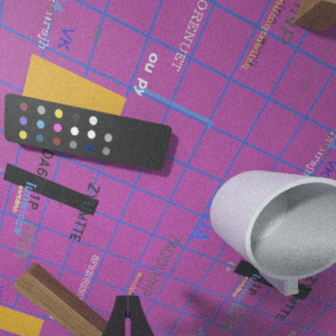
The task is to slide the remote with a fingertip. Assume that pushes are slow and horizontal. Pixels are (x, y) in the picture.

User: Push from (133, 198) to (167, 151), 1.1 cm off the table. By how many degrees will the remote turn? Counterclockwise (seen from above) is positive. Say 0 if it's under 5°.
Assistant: 12
